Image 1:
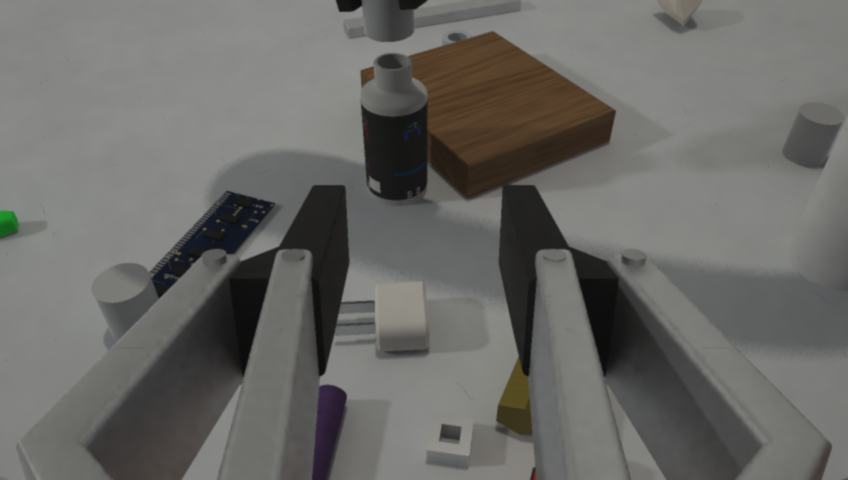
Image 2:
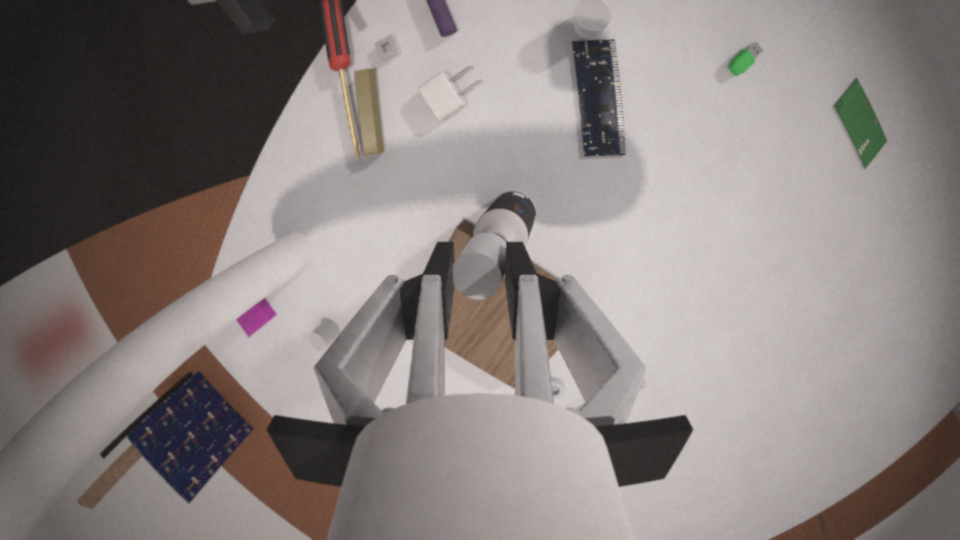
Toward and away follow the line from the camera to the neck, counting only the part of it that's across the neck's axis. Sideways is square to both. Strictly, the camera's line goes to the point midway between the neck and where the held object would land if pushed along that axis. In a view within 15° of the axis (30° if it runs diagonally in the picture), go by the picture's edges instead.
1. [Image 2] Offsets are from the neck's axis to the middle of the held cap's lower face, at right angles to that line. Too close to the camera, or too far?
Too close.
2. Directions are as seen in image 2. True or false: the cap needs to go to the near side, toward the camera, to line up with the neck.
False
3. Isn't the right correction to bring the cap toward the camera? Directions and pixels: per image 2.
No
